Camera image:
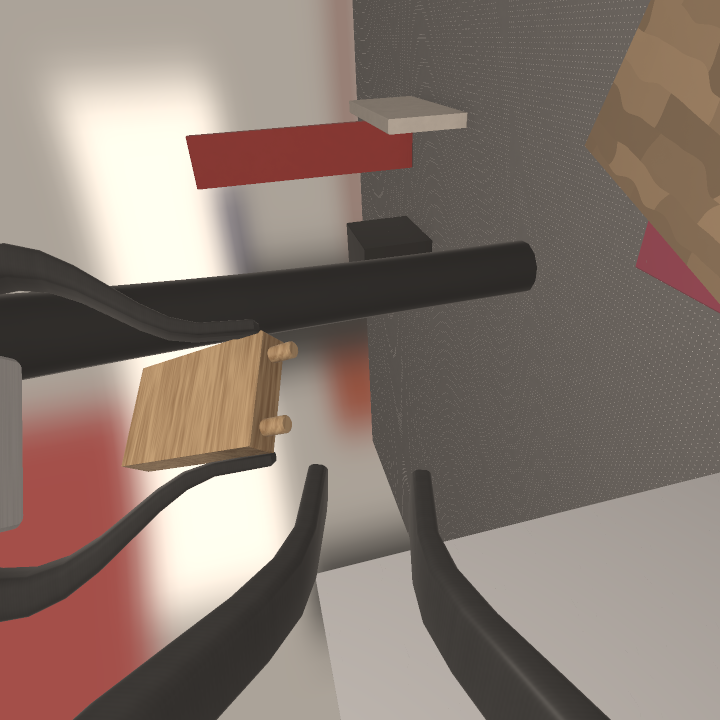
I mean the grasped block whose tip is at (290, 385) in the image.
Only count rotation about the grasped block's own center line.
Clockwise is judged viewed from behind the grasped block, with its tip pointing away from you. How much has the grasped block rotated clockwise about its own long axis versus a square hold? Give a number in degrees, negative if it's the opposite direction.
-19

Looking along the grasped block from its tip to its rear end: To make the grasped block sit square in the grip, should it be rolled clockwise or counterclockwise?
counterclockwise

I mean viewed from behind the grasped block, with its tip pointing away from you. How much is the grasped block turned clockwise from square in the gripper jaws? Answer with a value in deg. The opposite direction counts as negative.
-19

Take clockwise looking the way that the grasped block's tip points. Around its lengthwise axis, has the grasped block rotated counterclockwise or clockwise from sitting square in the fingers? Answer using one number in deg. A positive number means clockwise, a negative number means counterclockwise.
-19
